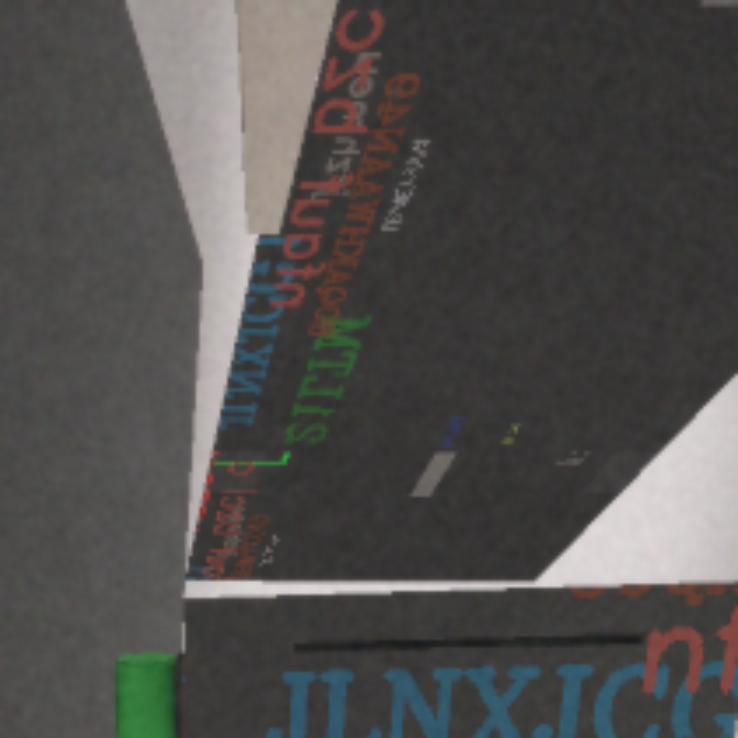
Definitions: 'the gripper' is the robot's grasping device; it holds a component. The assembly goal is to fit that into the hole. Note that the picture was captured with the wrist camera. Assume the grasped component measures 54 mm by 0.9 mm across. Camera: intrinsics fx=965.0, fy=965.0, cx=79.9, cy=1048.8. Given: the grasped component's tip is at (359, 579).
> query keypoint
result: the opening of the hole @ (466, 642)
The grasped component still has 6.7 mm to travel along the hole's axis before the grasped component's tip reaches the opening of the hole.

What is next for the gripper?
Tilt the component's rear end 5 degrees to the left and 15 degrees toward the bottom of the picture, pivoting on its tip. Shift the component 19 mm to the right and 8 mm toward the bottom of the picture. Then guide it straight in.
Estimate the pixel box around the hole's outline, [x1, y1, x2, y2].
[302, 633, 637, 650]
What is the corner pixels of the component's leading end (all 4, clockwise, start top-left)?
(194, 576), (525, 577), (525, 582), (194, 581)
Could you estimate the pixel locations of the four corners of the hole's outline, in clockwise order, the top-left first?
(302, 642), (637, 633), (636, 642), (302, 650)
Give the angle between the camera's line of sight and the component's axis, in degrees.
29 degrees
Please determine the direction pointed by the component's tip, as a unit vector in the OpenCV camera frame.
[0.00, 0.00, 1.00]
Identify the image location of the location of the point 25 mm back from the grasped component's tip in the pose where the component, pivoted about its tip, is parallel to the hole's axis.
(393, 539)
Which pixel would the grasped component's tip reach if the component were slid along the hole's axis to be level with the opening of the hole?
(352, 588)
